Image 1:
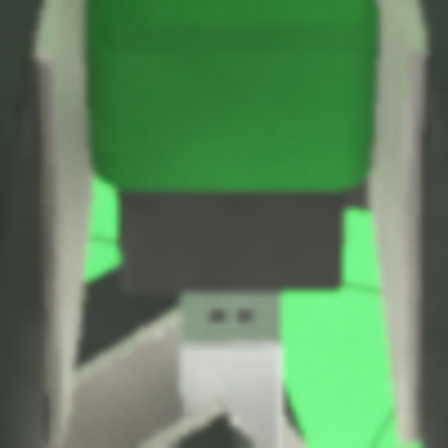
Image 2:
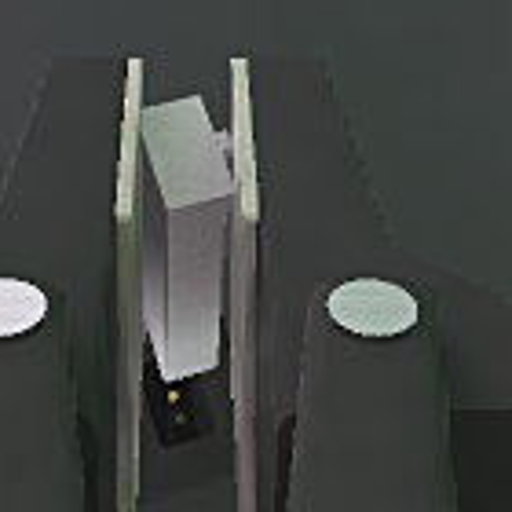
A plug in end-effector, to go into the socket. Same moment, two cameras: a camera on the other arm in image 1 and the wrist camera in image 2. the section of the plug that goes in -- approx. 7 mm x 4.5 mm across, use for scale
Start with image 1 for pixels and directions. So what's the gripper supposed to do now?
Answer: It's lined up and straight, so push it straight in.
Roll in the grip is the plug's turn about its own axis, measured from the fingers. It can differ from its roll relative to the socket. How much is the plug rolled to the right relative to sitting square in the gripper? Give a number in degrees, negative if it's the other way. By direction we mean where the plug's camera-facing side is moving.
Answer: -17.4
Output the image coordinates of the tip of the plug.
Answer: (231, 315)
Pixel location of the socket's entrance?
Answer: (231, 217)
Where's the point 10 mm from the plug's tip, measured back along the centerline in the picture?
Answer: (232, 407)
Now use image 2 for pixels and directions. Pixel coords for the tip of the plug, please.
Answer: (178, 335)
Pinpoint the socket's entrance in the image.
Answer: (176, 398)
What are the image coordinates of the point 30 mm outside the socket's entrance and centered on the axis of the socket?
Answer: (181, 187)
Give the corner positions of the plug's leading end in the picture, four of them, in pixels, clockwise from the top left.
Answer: (139, 304), (192, 289), (218, 368), (164, 384)
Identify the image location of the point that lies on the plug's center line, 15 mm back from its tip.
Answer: (181, 226)
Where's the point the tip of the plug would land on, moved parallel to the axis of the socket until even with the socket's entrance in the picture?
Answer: (177, 398)
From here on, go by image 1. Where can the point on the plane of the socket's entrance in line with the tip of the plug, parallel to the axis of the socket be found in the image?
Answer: (231, 217)
